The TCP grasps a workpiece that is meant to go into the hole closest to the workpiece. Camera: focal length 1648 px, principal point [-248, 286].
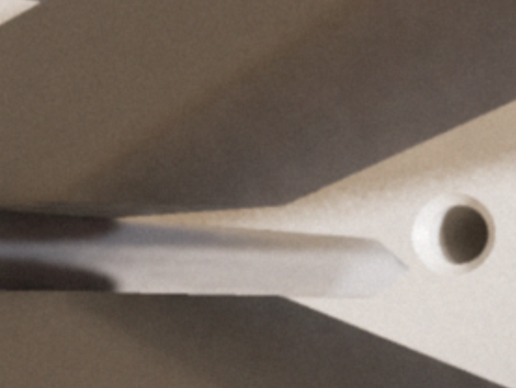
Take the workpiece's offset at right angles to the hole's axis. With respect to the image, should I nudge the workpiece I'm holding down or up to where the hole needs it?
up
